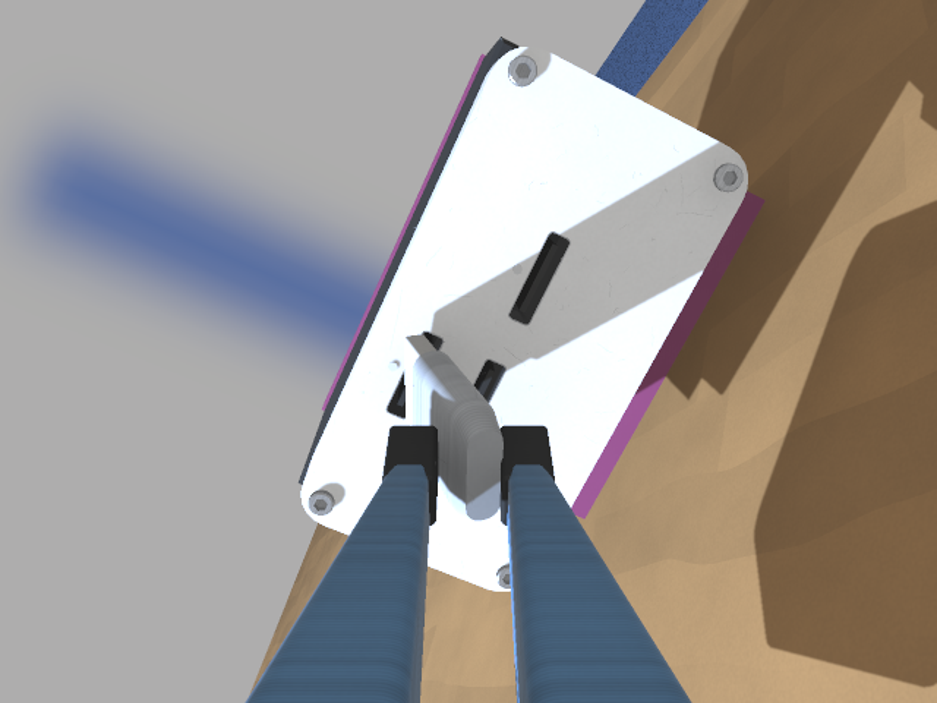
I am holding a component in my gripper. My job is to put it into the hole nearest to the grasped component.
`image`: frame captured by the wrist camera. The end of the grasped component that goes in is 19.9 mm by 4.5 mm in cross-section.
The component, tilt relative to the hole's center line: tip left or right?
Left
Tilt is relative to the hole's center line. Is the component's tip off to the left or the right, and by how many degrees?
The left, 17°
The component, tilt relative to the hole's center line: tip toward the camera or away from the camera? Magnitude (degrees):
Toward, 6°
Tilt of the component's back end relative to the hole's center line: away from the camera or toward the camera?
Away
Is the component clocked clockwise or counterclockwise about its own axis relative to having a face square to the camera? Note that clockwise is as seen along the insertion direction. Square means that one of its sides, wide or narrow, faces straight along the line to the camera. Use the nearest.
Clockwise
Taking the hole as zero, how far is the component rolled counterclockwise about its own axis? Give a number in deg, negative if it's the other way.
25
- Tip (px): x=414, y=377
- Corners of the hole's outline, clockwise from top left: x=424, y=330, x=444, y=339, x=405, y=419, x=385, y=410
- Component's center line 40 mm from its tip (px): x=480, y=471
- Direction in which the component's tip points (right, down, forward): [-0.34, -0.37, 0.86]
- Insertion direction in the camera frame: [-0.05, -0.28, 0.96]
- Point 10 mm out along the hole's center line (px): x=413, y=390
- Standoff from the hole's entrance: 2 mm
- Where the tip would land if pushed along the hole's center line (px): x=414, y=375
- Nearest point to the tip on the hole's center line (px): x=414, y=378
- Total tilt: 18°
